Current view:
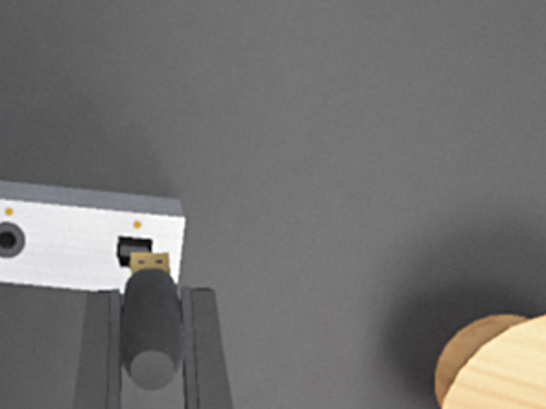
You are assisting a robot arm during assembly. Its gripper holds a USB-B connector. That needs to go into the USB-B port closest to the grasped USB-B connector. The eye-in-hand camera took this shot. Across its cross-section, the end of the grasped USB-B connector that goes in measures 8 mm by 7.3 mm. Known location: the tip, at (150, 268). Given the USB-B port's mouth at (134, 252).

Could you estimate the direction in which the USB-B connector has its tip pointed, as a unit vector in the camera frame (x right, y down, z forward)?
[-0.02, -0.21, 0.98]
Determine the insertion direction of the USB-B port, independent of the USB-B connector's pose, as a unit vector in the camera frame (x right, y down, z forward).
[-0.03, -0.14, 0.99]
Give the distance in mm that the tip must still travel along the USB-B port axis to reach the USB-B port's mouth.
10 mm
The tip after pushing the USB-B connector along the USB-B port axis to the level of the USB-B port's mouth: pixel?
(149, 254)
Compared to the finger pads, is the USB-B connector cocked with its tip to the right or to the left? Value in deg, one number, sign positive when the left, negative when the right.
0
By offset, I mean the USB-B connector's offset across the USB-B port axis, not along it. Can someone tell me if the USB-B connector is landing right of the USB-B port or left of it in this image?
It's landing right of it.
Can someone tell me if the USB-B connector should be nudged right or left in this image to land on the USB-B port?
It should be nudged left.
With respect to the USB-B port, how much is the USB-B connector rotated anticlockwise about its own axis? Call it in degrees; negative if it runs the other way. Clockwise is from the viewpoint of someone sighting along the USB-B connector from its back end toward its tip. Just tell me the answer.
7
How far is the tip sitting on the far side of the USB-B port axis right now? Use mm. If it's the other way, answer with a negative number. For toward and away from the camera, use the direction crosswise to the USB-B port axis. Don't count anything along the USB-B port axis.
0
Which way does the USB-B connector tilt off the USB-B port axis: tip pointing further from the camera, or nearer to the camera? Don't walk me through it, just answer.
Nearer
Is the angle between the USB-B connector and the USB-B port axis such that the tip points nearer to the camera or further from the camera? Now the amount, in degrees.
Nearer, 4°
